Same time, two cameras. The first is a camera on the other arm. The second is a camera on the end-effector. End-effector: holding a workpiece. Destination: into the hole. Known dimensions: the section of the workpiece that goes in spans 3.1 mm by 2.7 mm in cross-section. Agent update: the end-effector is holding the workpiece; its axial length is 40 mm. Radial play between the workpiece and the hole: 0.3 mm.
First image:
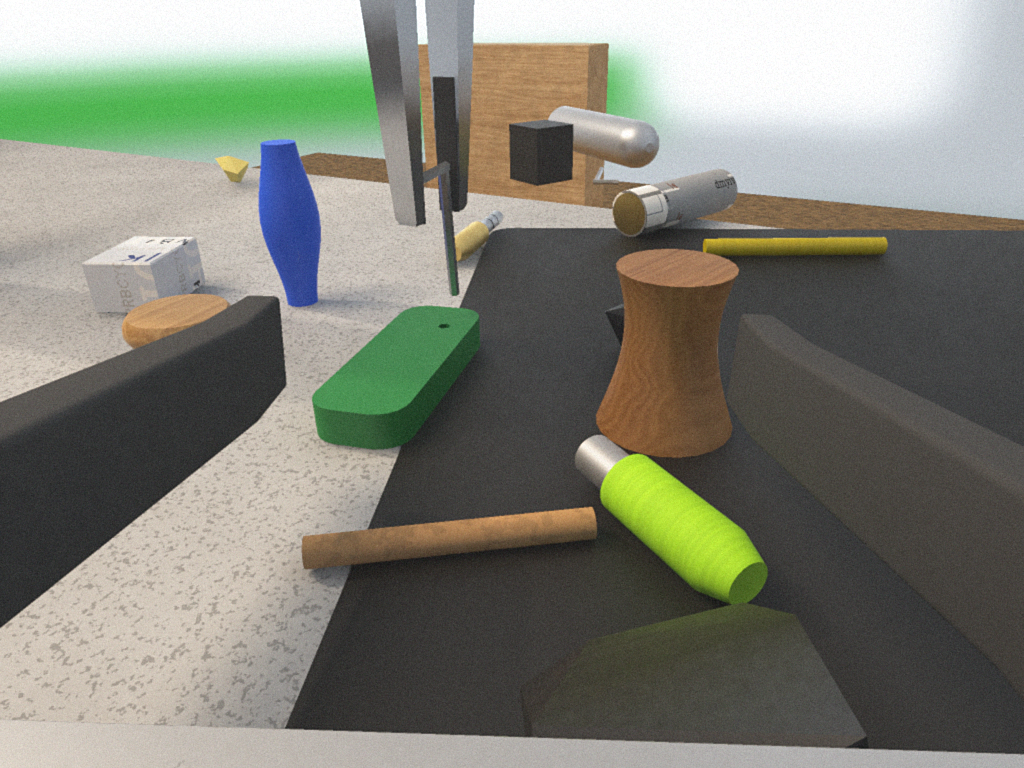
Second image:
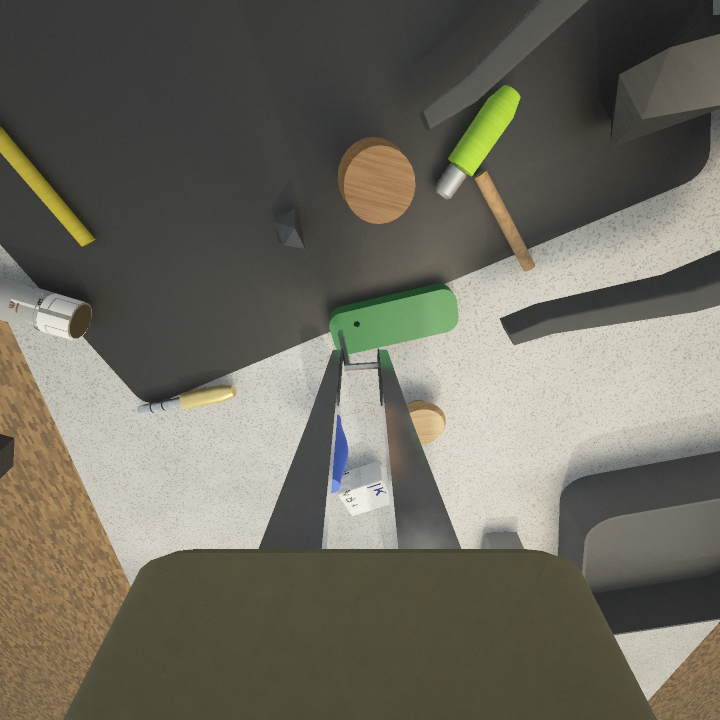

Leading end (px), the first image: (454, 294)
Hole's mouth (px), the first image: (444, 326)
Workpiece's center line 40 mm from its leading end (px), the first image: (442, 163)
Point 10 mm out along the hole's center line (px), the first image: (442, 294)
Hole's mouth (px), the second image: (356, 324)
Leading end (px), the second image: (340, 332)
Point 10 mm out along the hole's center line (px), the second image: (357, 332)
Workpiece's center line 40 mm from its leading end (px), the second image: (348, 368)
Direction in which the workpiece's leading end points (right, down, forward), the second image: [-0.13, -0.46, 0.88]
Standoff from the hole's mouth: 7 mm
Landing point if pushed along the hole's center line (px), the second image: (340, 326)
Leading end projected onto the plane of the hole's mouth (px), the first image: (455, 315)
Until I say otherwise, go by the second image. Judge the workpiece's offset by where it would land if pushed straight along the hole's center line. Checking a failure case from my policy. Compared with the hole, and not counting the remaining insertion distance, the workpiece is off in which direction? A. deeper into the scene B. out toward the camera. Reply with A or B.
A
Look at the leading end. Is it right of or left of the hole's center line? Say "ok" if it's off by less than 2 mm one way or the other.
Left
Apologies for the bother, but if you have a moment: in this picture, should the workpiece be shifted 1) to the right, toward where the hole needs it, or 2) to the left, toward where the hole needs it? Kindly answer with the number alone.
1
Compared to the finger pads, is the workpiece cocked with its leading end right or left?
Left
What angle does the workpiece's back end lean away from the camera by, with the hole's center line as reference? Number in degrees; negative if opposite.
-2
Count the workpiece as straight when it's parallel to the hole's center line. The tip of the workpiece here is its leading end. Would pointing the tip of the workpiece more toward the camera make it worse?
No
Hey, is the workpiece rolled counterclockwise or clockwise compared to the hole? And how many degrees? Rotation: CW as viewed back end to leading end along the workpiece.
Can't tell exactly from this view: probably between 27° clockwise and 8° counterclockwise. I'd look again from closer, or from another side.
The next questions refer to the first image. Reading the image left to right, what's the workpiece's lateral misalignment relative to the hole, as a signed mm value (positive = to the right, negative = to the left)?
+4 mm
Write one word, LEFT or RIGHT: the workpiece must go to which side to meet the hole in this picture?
LEFT
